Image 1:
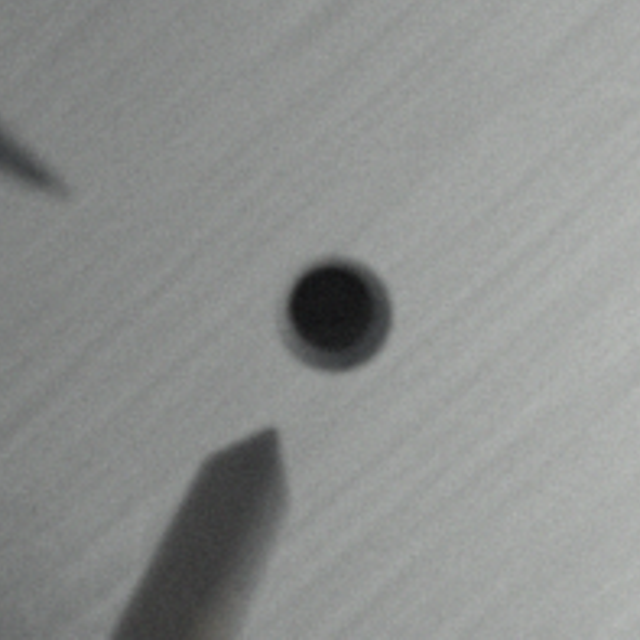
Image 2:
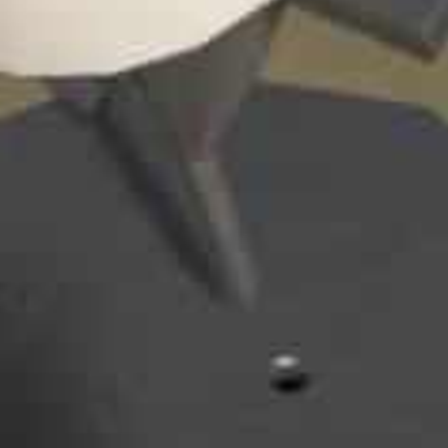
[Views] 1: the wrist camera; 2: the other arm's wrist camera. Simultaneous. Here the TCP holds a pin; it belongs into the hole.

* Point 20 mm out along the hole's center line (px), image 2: (292, 276)
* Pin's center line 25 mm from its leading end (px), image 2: (201, 168)
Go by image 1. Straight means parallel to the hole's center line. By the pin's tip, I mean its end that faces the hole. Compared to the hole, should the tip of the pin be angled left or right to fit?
Left.
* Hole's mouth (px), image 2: (288, 374)
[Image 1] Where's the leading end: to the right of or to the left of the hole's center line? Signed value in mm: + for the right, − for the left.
-5.2
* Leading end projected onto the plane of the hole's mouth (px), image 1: (244, 340)
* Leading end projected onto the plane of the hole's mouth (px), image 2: (252, 367)
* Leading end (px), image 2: (253, 318)
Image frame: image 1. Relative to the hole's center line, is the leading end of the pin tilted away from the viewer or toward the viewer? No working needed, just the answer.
Away
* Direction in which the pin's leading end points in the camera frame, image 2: [0.22, 0.84, 0.50]
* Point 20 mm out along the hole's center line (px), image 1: (415, 511)
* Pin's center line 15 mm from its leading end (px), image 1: (201, 584)
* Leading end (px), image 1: (272, 432)
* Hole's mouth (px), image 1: (333, 314)
